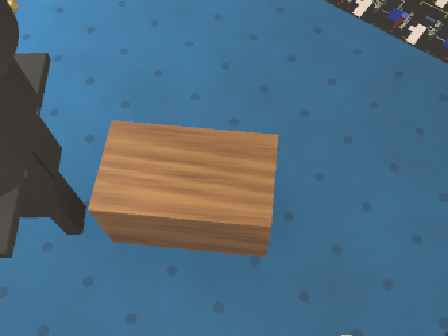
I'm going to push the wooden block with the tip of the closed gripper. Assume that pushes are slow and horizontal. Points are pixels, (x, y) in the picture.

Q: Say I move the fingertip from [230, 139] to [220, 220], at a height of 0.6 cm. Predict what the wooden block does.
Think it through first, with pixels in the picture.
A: In the picture, it goes mostly down.
The center of mass is at [191, 191]. Projected to the push's height, it's at [194, 205].
The push's line passes right of the center of mass.
Pushing down, right of the center of mass, turns it clockwise.
Answer: It slides, and turns clockwise by about 35° (seen from above).
